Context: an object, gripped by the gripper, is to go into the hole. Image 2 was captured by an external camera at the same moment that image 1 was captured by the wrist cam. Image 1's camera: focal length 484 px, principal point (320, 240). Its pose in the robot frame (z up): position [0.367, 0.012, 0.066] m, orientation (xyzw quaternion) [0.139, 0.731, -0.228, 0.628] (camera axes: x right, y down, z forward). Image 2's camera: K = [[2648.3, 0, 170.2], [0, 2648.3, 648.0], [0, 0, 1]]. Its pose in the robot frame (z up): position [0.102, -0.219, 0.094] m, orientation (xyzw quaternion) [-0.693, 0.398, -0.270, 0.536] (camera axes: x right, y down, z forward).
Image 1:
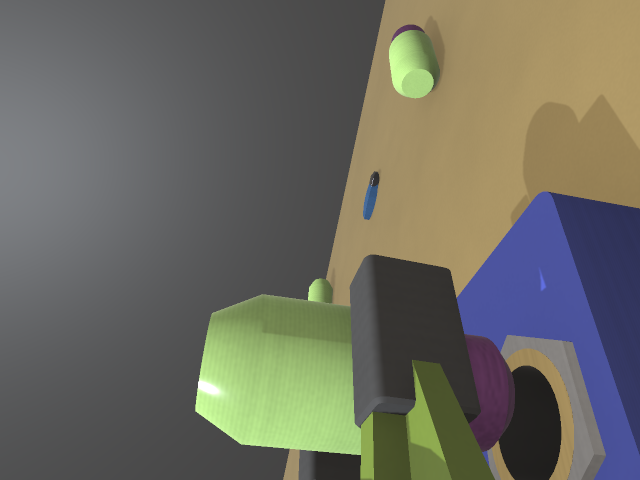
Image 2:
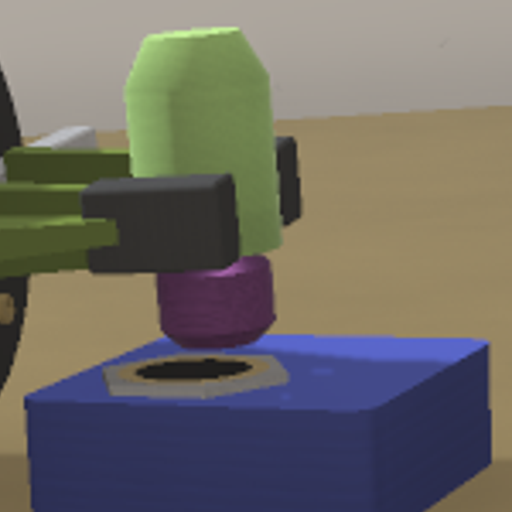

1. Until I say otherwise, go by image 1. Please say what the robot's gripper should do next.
Swing the object's tail end 2° further from the camera, pivoting on its tip. Shift the object 4 mm toward the bottom of the picture and 2 mm nearer to the camera. Then guide it straight in.
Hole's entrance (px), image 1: (525, 424)
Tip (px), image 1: (493, 393)
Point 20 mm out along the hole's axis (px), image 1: (401, 409)
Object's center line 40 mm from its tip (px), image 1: (244, 365)
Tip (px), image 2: (219, 341)
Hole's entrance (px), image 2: (193, 369)
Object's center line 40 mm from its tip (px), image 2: (196, 74)
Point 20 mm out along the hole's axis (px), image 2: (186, 238)
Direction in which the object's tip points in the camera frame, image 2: [0.09, 0.95, 0.29]
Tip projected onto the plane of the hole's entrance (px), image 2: (220, 370)
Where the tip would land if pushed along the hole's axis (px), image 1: (518, 397)
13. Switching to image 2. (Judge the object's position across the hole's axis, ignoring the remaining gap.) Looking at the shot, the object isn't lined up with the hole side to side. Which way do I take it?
Left
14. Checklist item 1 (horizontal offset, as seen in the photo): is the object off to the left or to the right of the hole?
Right
